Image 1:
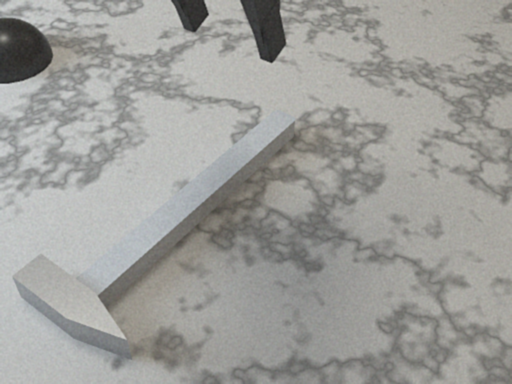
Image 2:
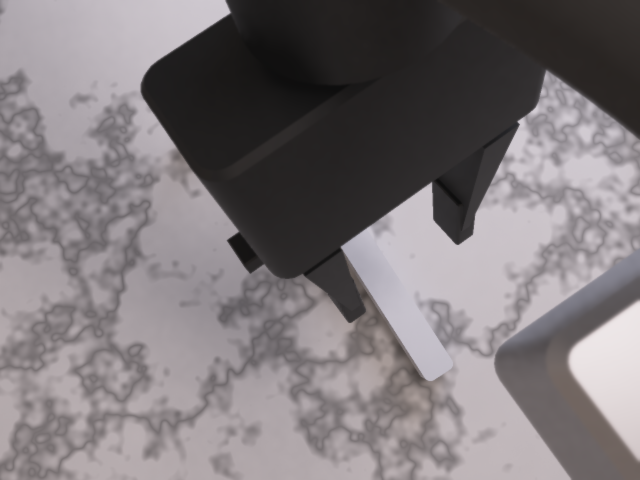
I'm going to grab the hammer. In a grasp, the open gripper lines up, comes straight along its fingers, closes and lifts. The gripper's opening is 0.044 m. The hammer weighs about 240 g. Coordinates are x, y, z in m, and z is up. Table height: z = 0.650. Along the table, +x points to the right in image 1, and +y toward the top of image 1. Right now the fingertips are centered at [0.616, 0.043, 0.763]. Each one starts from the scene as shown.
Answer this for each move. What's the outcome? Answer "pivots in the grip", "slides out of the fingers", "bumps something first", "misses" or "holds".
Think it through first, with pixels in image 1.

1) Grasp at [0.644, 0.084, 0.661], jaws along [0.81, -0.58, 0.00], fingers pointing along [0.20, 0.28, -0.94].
Open fingertips: [251, 116] and [301, 140]
Their height above the table: 0.011 m
Way in: clear.
The fingers overlap it by 0.007 m from their tips.
Width at the pads: 0.018 m
Once gripped, the pads press on it head-on.
Weight: about 240 g
Center of mass: [89, 286]
That's more twist than the pads can resist.
Answer: pivots in the grip

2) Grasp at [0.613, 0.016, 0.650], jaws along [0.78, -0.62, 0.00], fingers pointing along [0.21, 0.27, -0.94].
Open fingertips: [205, 192] and [256, 223]
Their height above the table: 0.000 m
Way in: a finger hits the hammer at [189, 186].
Answer: bumps something first
